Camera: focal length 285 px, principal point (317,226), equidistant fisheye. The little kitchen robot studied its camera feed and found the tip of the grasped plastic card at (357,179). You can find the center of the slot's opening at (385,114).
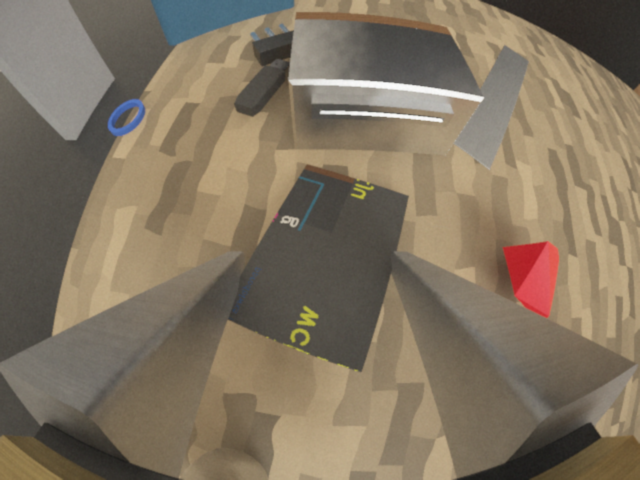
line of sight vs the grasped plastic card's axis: 43.6 degrees
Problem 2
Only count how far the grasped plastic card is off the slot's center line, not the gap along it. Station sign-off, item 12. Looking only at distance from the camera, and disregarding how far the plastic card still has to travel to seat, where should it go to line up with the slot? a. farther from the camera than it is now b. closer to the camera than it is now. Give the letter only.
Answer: b
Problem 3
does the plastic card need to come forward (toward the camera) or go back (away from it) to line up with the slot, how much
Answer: forward, 31 mm
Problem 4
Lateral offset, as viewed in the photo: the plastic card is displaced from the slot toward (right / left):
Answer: Left
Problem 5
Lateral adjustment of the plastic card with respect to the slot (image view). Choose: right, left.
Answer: Right
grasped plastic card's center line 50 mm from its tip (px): (323,261)
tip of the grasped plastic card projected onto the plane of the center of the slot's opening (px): (355,156)
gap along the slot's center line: 14 mm
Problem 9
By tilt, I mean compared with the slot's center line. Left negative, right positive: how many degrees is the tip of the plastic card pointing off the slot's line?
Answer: 16.4°
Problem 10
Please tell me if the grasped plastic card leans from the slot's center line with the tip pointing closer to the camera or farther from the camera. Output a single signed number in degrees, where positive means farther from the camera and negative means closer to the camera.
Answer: 21.4
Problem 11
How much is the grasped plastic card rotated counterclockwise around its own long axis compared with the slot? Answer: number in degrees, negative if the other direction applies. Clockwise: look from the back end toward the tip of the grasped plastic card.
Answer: 0.8
